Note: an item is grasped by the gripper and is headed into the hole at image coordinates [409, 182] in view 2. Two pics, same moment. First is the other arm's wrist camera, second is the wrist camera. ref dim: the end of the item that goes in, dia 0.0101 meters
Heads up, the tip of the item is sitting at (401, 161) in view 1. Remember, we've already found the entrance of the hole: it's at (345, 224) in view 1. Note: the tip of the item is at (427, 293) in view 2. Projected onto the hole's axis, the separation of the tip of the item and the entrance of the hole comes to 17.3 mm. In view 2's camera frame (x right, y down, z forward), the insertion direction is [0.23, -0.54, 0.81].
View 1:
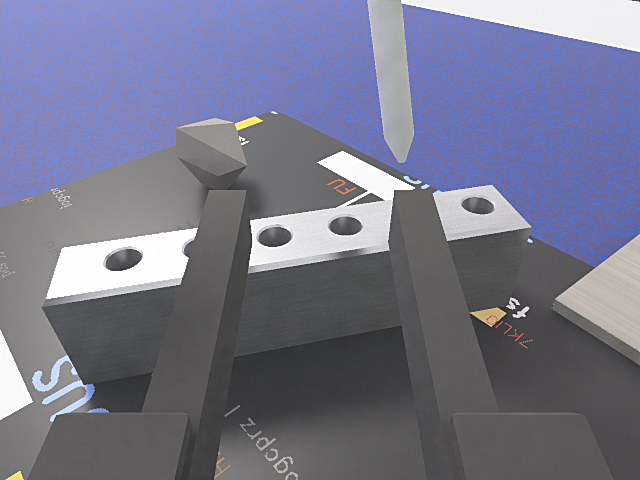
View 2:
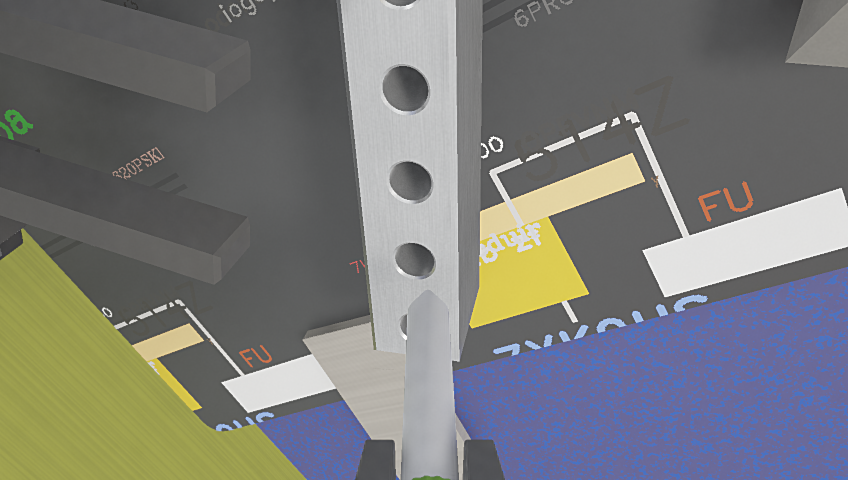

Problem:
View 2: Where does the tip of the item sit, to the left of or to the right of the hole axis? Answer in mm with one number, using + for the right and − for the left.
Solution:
+15.8
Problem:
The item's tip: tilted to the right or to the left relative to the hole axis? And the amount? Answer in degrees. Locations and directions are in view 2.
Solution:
10 deg left
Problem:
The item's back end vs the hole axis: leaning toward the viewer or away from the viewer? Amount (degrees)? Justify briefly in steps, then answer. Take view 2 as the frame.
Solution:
Tip at (427, 293)
50 mm back along its center line: (429, 437)
If it were straight, that would be at (369, 452)
The difference has a component of 30.6 px toward the viewer
At about 3.37 px/mm, that's 30.6 / 3.37 = 9.1 mm
Its back end leans asin(9.1 / 50) = 10° that way, so its tip points away from the viewer
=> 10 deg toward
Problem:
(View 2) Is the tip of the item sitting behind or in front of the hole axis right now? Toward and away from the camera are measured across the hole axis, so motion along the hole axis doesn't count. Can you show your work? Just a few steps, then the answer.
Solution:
View 2: tip at (427, 293), hole at (409, 182)
View 1: tip at (401, 161), hole at (345, 224)
Let g be the gap along the axis, d the offset away from view 2's camera, and s the offset to the right in view 2
s ≈ 15.8 mm
In view 2 it looks 22.7 mm out along the axis: 0.53 g + 0.85 d - 0.08 s = 22.7
In view 1 it looks 21.9 mm out along the axis: 0.8 g - 0.08 d + 0.59 s = 21.9
Solving: g = 17.5 mm, d = 17.3 mm
=> behind
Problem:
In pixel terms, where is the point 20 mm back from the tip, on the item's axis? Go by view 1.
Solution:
(395, 103)
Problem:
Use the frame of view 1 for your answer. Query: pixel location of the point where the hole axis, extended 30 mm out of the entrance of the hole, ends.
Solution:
(345, 147)
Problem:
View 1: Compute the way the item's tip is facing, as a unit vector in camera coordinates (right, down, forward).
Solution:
[0.18, 0.88, 0.43]
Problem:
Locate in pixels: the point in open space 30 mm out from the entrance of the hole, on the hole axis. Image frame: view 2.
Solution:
(376, 245)
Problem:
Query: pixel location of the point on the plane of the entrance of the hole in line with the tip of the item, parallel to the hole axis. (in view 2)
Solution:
(442, 256)
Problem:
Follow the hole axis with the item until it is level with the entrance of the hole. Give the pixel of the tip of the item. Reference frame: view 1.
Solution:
(398, 202)
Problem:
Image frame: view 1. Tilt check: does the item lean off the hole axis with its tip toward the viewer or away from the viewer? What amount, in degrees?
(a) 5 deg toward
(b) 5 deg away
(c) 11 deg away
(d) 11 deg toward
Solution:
d
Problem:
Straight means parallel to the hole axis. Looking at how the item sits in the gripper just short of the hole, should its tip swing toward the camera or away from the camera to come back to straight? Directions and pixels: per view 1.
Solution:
Its tip should swing 11° away from the camera.
